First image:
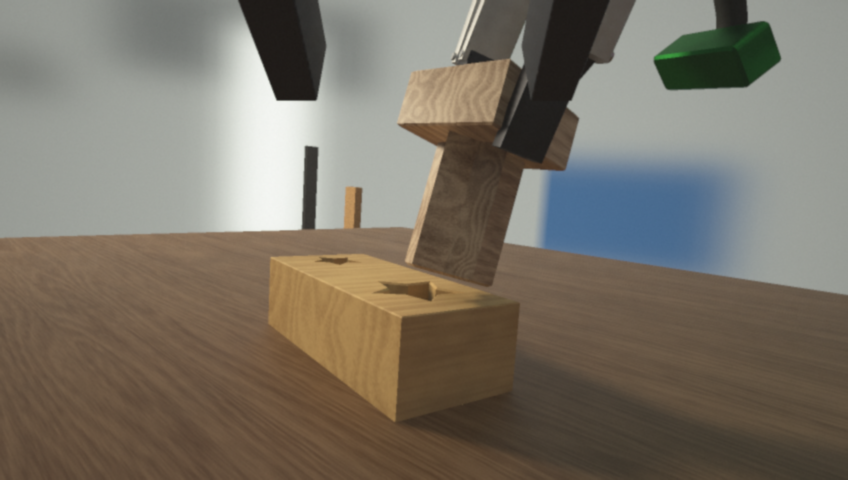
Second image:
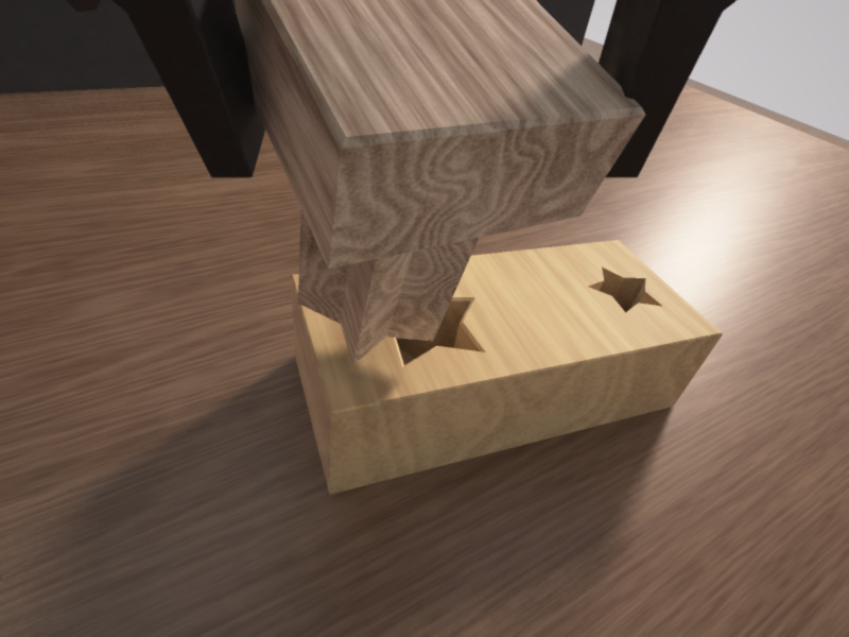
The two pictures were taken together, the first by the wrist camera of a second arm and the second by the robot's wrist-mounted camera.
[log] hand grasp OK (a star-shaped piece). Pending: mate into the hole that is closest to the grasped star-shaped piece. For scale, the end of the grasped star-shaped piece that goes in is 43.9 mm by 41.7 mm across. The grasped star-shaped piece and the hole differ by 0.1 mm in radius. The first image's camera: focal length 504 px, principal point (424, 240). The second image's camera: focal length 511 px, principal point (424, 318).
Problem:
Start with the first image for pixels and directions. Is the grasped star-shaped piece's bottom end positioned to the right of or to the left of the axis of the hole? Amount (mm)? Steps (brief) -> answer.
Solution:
Lower end at (445, 275), hole at (415, 289)
Gap along the axis ≈ 10.8 mm
Pushed straight in, it lands at (443, 298)
Its miss has a component of 29.1 px to the right
Scale that way ≈ 2.06 px/mm
Offset = 29.1 / 2.06 = 14.1 mm
Final answer: right, 14.1 mm
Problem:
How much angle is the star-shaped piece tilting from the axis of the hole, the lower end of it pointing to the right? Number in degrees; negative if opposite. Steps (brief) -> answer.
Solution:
Lower end at (445, 275)
50 mm back along its center line: (473, 173)
If it were straight, that would be at (453, 167)
The difference has a component of 21.9 px to the right
At about 2.15 px/mm, that's 21.9 / 2.15 = 10.2 mm
Its upper end leans asin(10.2 / 50) = 12° that way, so its lower end points to the left
Final answer: -12
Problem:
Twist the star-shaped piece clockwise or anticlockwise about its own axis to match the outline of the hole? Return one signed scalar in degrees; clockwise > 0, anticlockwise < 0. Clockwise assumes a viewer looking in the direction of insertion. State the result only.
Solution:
+8
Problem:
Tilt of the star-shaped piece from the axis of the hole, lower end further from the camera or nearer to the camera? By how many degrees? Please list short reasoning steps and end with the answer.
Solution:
If it were straight, the star-shaped piece would be seen about 80° from end-on
It's seen about 90° from end-on
Its upper end leans 90 - 80 = 10° further from the camera, so its lower end points nearer to the camera
Final answer: nearer, 10 degrees
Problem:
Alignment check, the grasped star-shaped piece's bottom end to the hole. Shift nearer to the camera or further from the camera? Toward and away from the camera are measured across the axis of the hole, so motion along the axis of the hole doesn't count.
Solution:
further
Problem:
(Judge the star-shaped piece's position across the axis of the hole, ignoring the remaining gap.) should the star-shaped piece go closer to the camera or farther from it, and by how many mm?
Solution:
farther from the camera, 15.2 mm
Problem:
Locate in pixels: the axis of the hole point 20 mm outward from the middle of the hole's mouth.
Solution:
(417, 249)
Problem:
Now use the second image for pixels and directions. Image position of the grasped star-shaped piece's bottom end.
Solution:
(371, 307)
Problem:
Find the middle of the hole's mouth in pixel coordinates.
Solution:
(424, 319)
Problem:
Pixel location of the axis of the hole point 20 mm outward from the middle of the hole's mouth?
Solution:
(431, 273)
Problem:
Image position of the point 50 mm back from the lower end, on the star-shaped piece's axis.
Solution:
(398, 189)
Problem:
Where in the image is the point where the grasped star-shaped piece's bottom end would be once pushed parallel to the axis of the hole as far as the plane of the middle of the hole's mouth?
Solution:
(369, 331)
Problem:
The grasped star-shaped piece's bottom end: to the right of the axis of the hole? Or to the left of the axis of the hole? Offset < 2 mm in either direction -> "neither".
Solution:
left
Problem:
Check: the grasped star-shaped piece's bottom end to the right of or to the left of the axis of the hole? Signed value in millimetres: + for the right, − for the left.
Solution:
-18.3
